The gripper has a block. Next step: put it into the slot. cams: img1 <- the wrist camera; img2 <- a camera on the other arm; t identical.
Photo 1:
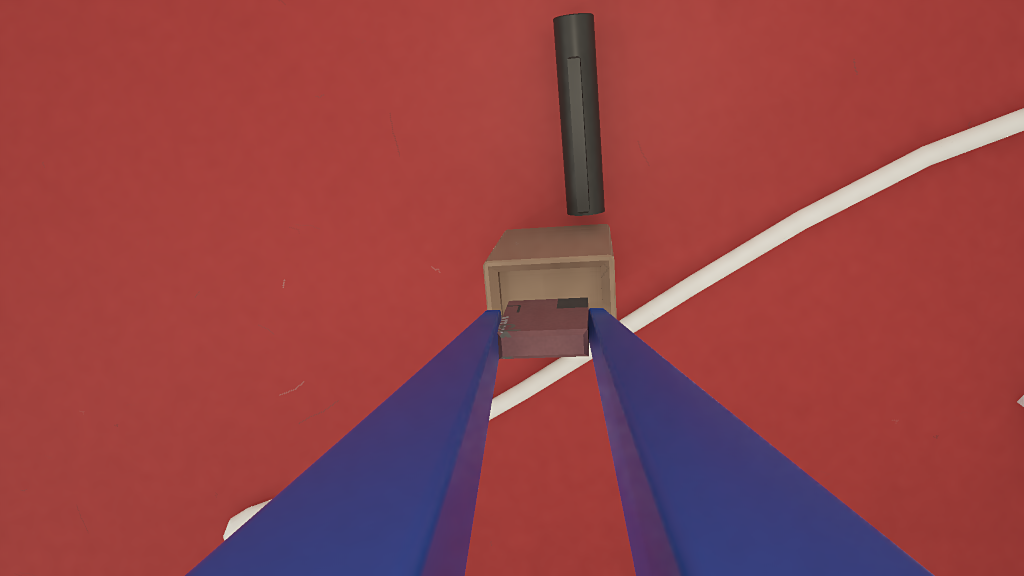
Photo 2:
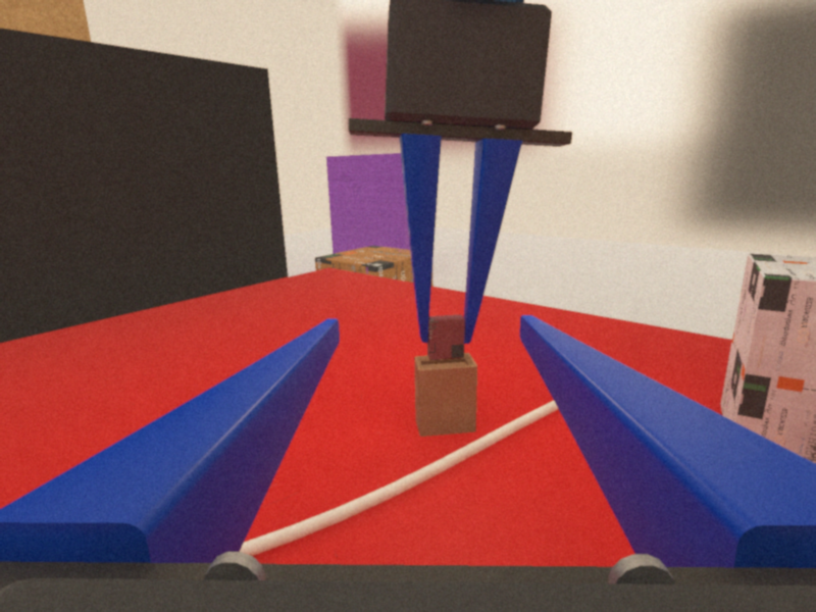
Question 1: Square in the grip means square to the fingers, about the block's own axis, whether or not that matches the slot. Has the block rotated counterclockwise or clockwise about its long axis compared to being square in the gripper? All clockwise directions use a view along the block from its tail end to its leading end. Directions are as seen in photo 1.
Counterclockwise
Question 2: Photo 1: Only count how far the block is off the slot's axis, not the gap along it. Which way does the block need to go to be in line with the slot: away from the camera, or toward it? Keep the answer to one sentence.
It needs to go toward the camera.
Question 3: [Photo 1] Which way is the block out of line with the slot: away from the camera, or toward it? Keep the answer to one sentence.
It is out of line away from the camera.
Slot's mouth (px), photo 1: [549, 296]
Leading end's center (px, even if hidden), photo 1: [549, 310]
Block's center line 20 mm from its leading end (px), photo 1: [543, 339]
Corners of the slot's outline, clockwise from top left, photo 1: [496, 273], [600, 268], [603, 318], [501, 322]
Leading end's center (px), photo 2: [445, 357]
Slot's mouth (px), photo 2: [445, 360]
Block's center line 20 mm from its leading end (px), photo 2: [445, 322]
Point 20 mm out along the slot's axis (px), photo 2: [445, 326]
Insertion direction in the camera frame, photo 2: [0.02, 0.96, 0.28]
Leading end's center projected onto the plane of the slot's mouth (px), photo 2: [445, 362]
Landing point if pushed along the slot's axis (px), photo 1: [549, 306]
